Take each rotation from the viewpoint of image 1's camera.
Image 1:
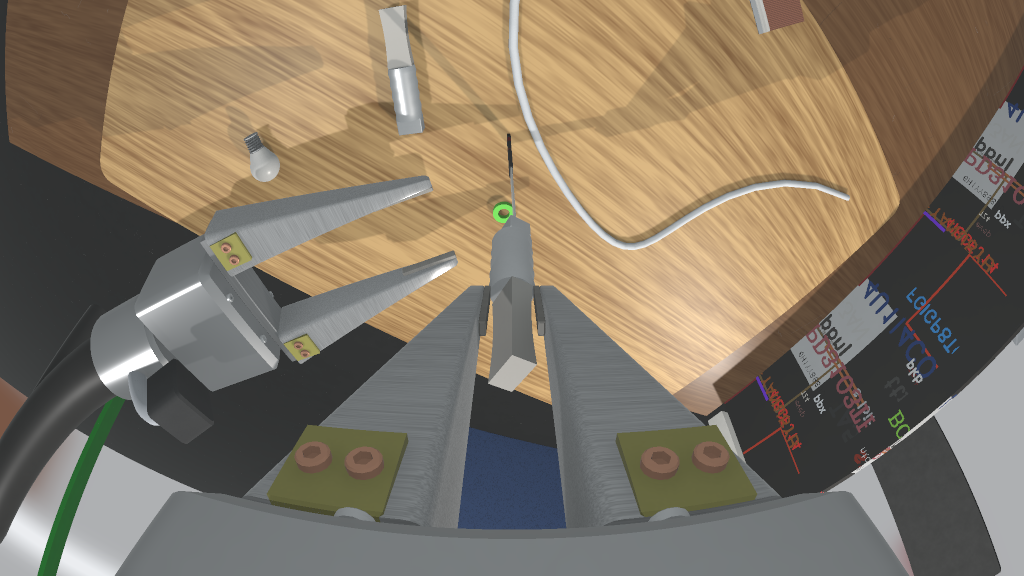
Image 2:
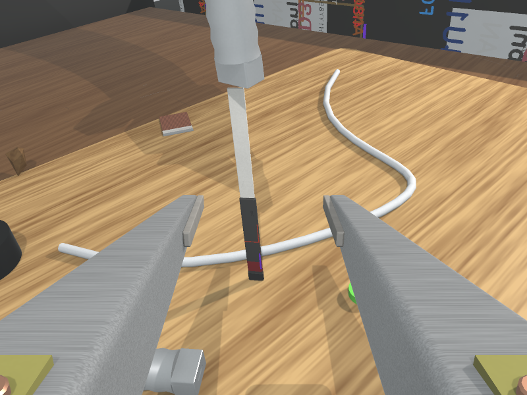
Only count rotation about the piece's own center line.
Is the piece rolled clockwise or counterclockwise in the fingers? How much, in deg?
30° clockwise

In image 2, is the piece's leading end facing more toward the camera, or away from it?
Away

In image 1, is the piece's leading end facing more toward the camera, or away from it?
Away
